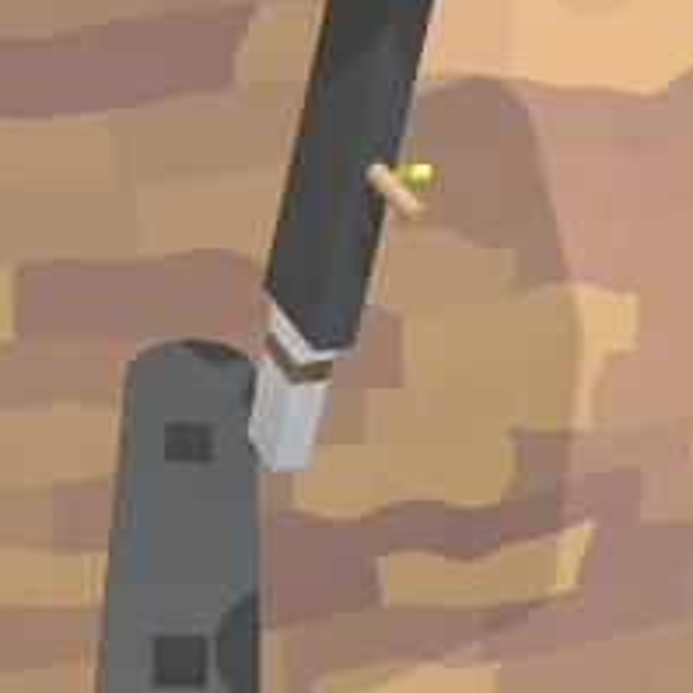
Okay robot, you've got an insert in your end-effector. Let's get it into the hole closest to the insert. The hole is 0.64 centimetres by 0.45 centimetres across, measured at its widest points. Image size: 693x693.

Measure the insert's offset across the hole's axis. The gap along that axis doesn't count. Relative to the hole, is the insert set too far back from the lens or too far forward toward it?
Too far forward toward the lens, 3 mm.

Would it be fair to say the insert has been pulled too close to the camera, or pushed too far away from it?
pulled

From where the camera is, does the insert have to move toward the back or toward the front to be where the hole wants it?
back

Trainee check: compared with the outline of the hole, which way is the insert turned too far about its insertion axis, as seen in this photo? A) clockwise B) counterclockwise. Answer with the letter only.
B

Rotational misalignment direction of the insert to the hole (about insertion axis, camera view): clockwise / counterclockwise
counterclockwise

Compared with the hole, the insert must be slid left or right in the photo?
Left

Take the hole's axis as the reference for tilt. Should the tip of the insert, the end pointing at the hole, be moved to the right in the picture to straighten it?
Yes

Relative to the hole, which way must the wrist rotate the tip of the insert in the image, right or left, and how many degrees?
Right, 9 degrees

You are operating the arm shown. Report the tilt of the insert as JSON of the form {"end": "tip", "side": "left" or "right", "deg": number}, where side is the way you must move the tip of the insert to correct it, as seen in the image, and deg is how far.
{"end": "tip", "side": "right", "deg": 9}

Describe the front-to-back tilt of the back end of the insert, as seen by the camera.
Leaning toward the camera

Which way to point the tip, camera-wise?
Toward the camera.
